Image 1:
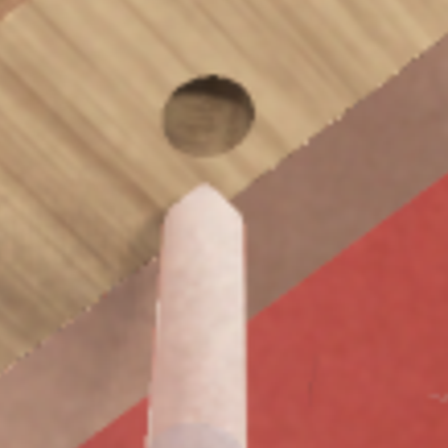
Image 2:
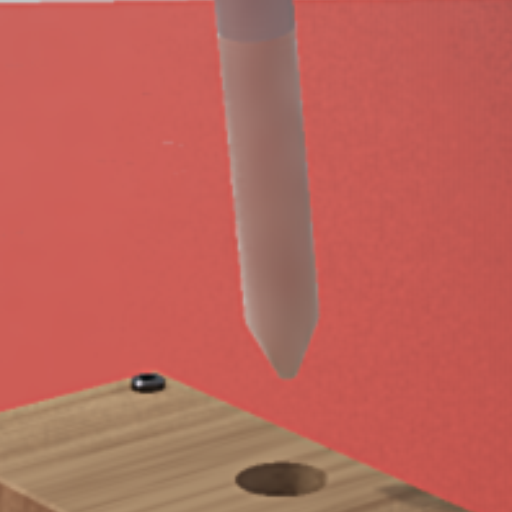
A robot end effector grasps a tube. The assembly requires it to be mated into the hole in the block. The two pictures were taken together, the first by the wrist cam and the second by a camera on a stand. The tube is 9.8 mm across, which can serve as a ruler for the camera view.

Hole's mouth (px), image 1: [208, 116]
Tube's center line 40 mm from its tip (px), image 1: [198, 395]
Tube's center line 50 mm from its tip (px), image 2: [256, 30]
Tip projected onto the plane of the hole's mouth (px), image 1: [186, 124]
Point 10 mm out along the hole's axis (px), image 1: [220, 158]
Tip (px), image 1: [204, 192]
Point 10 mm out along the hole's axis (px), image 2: [281, 409]
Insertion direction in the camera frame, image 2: [0.03, 0.96, 0.28]
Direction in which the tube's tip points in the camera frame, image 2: [0.11, 0.90, 0.43]
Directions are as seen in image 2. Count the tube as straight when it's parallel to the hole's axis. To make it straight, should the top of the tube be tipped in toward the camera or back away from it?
It should be tipped 9.7 degrees back away from the camera.
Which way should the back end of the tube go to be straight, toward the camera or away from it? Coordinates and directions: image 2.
Away from the camera, by 9.7°.
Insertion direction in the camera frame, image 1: [-0.12, -0.38, 0.92]
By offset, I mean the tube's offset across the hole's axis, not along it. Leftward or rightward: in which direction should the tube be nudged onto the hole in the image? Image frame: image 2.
Leftward
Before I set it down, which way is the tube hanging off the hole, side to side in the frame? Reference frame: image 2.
Right
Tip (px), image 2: [287, 375]
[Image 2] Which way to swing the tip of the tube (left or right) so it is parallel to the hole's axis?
Left
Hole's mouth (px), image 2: [281, 479]
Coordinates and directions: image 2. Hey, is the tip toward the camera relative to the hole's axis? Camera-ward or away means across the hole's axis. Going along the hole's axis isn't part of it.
Yes
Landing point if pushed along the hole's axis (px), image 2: [288, 487]
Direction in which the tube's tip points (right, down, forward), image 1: [0.05, -0.32, 0.95]
